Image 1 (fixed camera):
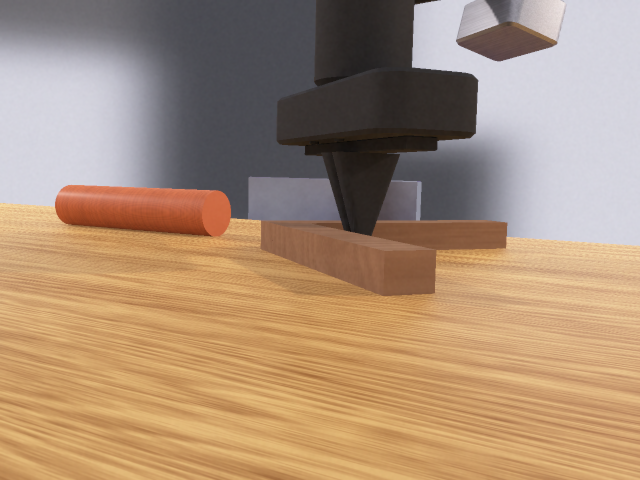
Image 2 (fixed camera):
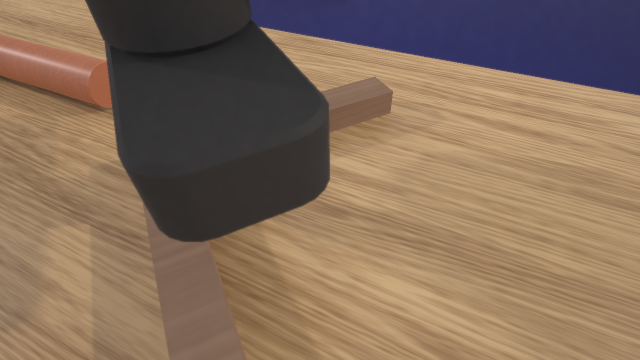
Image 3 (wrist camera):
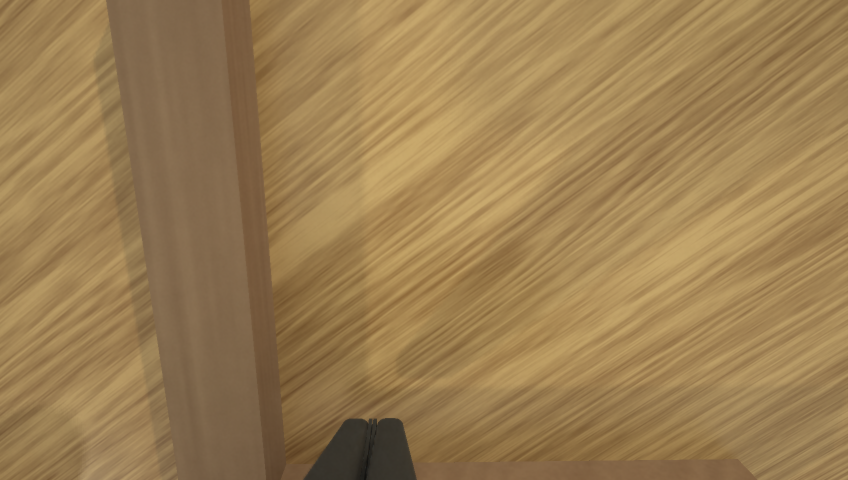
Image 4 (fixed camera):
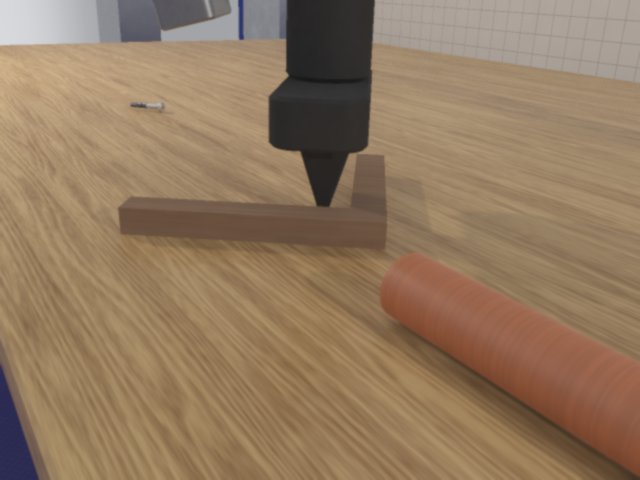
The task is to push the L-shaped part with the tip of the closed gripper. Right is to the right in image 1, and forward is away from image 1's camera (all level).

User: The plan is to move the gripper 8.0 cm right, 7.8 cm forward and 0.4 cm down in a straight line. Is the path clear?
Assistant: No
